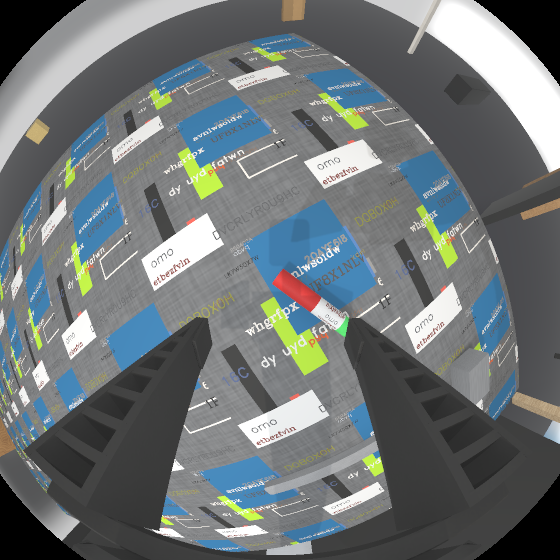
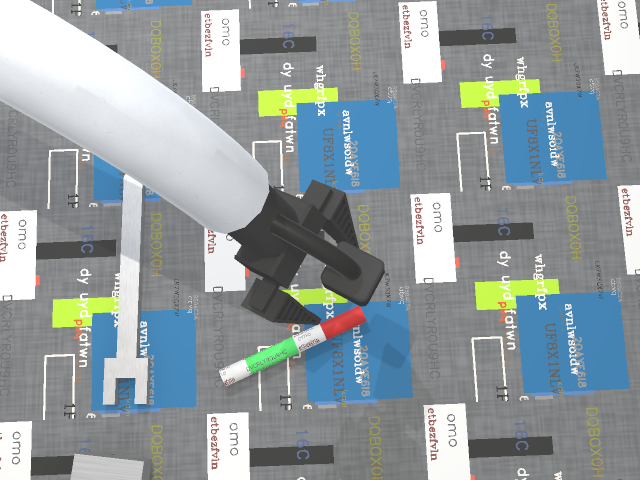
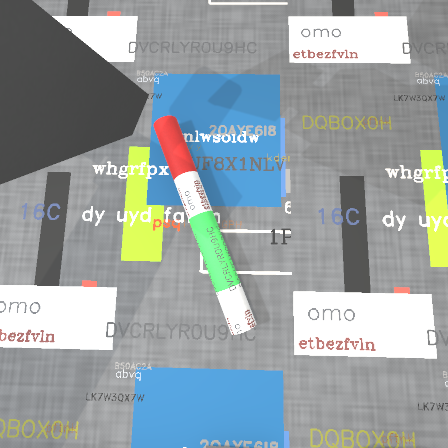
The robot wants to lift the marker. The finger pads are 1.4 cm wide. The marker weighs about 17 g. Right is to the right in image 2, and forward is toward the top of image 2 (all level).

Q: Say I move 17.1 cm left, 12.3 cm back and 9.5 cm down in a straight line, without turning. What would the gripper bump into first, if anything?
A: The steel block
